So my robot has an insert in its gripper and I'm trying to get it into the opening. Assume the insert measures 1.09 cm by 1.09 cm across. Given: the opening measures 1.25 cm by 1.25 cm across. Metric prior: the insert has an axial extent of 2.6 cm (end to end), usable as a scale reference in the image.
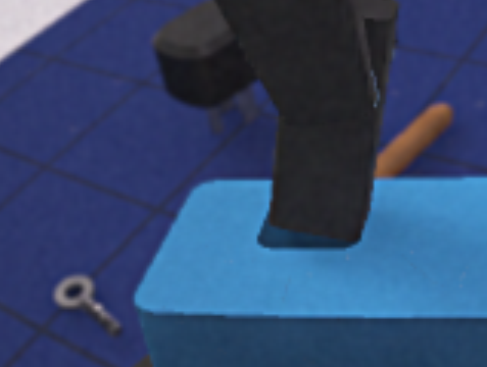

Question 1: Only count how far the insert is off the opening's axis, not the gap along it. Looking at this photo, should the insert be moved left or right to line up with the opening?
It should be moved left.
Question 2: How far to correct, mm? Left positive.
1.0 mm
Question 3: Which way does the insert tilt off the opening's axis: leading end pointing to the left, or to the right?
left
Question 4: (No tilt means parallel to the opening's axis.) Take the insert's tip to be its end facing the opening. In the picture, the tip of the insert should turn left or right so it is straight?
right
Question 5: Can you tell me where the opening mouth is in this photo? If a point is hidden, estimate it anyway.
(313, 220)
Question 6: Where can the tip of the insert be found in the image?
(321, 213)
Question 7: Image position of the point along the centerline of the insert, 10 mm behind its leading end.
(329, 136)
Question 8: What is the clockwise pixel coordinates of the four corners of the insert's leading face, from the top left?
(286, 187), (372, 202), (359, 243), (265, 225)
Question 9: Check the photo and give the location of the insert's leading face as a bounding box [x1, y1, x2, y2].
[265, 187, 372, 243]
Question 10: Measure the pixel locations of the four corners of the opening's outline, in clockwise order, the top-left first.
(274, 195), (370, 194), (359, 249), (253, 248)
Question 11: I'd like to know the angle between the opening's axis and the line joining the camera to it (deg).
59
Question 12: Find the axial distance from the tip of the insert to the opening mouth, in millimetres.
1.5
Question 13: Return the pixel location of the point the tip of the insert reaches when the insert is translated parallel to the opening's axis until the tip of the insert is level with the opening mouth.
(322, 224)
